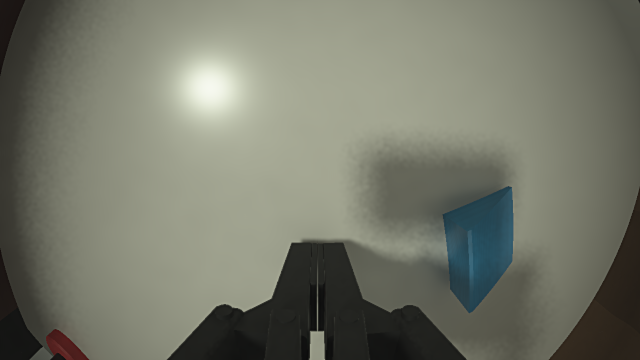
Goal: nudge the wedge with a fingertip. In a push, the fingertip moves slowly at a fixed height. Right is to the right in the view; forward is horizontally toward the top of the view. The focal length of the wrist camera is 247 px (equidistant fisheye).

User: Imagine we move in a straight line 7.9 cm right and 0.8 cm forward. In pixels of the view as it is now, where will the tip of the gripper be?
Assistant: (481, 238)

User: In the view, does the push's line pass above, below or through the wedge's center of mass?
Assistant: Above it

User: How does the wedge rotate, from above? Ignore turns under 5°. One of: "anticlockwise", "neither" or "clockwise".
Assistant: clockwise

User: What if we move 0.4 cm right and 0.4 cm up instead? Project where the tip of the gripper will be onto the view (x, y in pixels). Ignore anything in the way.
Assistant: (326, 270)

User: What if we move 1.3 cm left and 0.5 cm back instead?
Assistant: (287, 275)

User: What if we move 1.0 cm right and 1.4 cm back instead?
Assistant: (338, 291)

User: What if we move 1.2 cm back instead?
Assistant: (317, 287)

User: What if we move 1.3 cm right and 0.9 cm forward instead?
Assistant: (348, 246)
